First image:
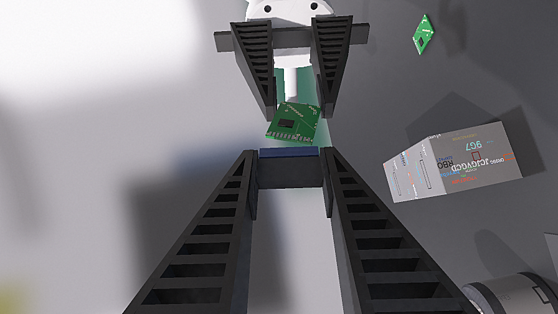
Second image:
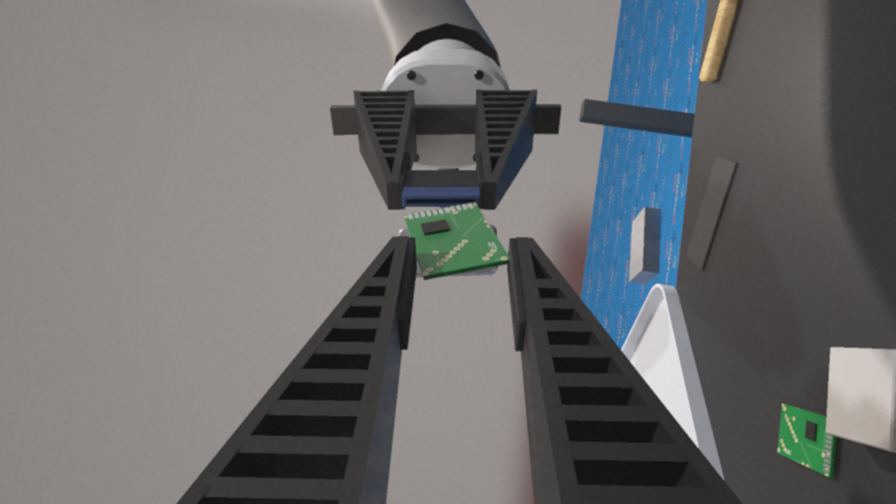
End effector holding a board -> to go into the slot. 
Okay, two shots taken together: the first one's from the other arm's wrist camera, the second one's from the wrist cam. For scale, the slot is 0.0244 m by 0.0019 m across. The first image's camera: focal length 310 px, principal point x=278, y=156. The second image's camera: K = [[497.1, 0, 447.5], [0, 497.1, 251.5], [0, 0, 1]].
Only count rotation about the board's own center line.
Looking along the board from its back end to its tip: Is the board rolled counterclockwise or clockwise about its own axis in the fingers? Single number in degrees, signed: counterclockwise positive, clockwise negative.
4
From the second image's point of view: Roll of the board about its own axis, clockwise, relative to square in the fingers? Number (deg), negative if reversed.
-4
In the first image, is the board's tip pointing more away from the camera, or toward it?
toward
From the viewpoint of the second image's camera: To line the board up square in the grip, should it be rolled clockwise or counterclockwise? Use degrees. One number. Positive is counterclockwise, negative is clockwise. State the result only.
-4
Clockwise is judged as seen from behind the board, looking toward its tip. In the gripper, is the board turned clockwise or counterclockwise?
counterclockwise
